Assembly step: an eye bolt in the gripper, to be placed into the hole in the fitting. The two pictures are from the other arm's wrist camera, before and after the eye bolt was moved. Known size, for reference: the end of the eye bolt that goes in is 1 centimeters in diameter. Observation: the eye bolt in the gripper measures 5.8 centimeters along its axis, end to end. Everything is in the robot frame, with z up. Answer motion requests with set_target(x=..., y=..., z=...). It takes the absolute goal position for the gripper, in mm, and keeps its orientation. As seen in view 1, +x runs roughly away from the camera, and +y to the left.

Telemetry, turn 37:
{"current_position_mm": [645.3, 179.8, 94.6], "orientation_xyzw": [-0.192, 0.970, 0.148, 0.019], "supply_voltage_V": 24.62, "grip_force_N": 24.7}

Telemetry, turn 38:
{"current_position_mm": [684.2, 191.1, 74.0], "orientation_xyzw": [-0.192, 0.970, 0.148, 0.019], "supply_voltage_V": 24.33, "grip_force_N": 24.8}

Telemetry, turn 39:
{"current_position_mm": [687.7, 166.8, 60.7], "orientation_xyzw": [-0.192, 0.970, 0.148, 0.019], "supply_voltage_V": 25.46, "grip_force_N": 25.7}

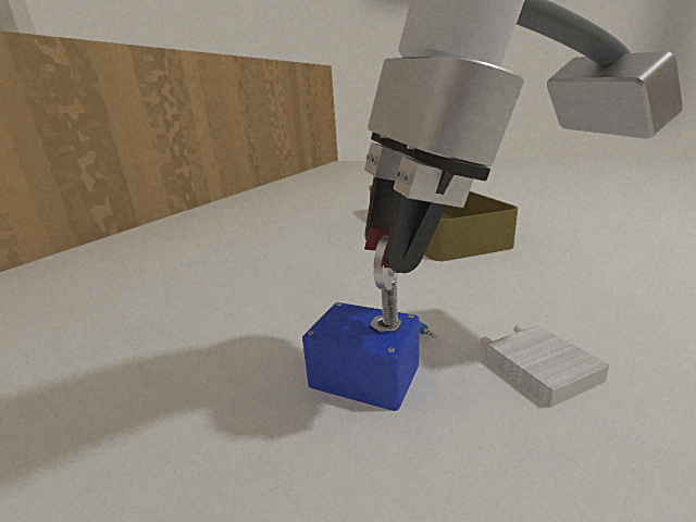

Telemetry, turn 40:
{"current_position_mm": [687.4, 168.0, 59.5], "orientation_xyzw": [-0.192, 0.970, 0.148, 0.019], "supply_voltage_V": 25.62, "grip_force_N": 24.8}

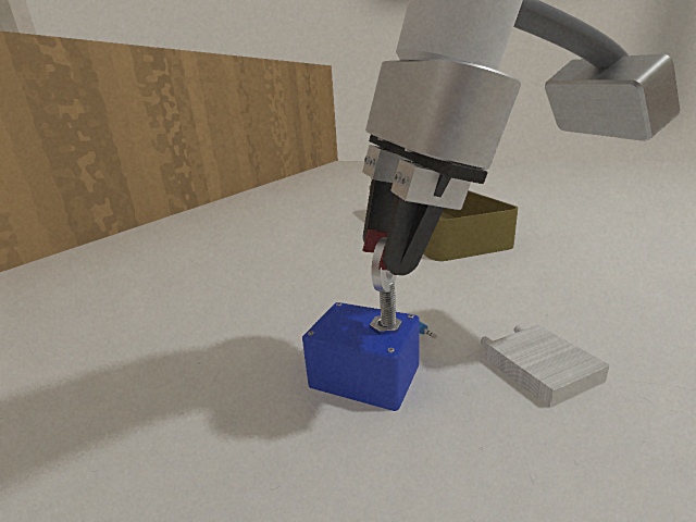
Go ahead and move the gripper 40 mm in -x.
set_target(x=647.4, y=168.0, z=59.5)
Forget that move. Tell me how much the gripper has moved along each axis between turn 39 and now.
[-0.3, 1.2, -1.2]
